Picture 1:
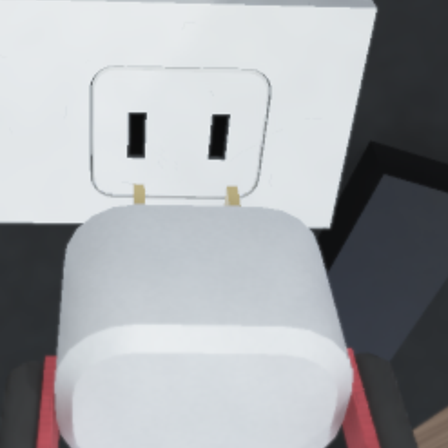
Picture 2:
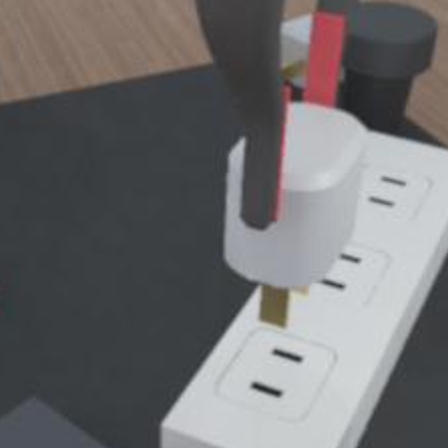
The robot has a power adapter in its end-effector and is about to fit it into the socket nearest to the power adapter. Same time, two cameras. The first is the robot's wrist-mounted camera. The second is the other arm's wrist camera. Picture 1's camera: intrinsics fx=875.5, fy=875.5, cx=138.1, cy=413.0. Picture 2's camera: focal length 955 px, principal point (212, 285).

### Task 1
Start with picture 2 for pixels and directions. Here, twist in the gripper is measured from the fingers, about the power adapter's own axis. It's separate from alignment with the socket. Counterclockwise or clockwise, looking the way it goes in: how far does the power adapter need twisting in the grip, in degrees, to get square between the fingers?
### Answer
counterclockwise, 3 degrees
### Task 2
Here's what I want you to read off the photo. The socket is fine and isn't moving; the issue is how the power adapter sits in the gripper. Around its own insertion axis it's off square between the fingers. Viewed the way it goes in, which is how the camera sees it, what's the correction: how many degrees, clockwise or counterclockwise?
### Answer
3 degrees counterclockwise
